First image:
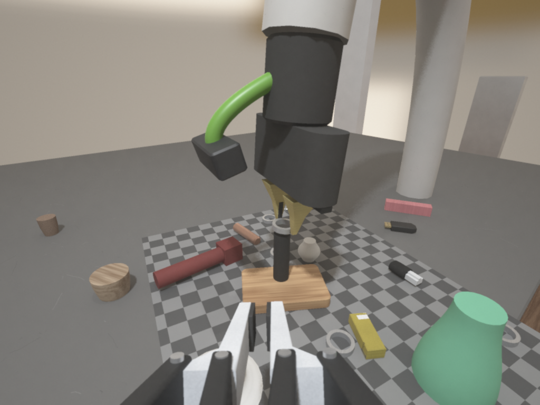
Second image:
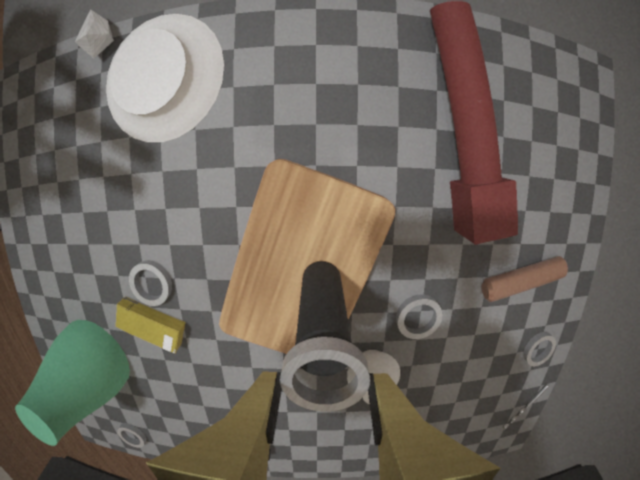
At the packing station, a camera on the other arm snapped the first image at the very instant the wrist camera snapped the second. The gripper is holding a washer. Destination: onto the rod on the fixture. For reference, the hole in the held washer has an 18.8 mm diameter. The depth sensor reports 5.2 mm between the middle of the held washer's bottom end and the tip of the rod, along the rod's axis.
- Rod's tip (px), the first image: [282, 233]
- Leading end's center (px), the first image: [283, 228]
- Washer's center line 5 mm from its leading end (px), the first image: [284, 224]
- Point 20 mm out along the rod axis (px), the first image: [282, 216]
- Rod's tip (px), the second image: [323, 354]
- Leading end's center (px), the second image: [325, 369]
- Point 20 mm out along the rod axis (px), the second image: [325, 399]
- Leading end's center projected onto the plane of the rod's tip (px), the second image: [324, 359]
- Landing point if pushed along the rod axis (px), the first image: [283, 232]
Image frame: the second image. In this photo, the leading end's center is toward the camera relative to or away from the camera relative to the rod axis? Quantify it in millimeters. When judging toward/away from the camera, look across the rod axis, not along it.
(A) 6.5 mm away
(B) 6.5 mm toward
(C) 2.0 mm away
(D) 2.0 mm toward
C
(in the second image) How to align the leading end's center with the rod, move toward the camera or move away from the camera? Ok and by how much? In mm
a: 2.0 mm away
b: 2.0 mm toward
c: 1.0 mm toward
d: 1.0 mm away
b
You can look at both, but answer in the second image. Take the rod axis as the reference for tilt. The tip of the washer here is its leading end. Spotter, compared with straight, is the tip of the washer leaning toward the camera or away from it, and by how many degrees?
Toward the camera, 3.0°
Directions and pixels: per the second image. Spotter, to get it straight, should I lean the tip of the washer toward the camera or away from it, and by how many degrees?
Away from the camera, 3.0°
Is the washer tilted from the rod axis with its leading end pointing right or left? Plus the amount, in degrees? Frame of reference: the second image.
1.8° right
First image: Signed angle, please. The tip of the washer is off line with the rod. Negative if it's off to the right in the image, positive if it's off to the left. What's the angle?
3.5°
